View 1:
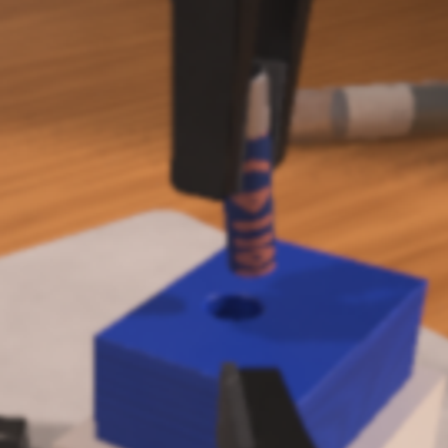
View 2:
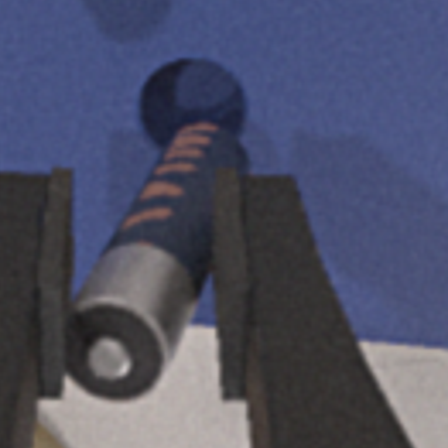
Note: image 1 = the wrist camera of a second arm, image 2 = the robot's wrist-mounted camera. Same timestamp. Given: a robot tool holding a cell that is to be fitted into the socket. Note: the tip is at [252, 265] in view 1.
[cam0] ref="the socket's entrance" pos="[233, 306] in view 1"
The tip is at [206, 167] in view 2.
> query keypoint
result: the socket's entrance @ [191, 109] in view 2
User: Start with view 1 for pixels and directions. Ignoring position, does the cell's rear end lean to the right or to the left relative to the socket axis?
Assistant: Left
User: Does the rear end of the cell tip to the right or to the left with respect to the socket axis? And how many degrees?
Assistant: Left, 7°
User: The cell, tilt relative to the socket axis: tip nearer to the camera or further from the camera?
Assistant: Further
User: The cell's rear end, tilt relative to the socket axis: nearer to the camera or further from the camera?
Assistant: Nearer
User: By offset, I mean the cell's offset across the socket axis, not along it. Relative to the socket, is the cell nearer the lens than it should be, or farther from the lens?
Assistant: Farther
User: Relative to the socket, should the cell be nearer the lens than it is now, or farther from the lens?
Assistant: Nearer
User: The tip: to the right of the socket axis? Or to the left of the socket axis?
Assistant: Right
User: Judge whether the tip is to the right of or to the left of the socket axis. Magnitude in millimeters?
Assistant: Right, 3.4 mm
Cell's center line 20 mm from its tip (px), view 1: [246, 183]
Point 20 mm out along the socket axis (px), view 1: [238, 222]
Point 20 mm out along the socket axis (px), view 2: [186, 183]
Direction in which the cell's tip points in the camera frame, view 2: [0.22, -0.40, 0.89]
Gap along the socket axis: 9.9 mm
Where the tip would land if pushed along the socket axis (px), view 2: [208, 131]
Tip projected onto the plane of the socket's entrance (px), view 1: [249, 305]
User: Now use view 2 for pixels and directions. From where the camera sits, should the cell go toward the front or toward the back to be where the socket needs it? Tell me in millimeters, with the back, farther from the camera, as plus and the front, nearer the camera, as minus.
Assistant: -2.8 mm
